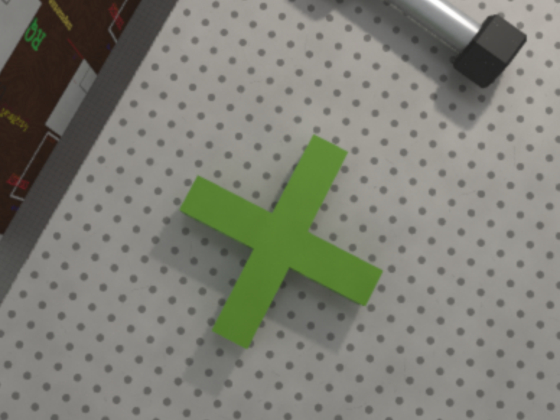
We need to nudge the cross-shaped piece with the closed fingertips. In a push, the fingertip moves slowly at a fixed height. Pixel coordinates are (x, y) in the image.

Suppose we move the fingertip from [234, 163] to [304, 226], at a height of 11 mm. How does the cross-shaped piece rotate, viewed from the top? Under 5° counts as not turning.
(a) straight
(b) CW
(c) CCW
b
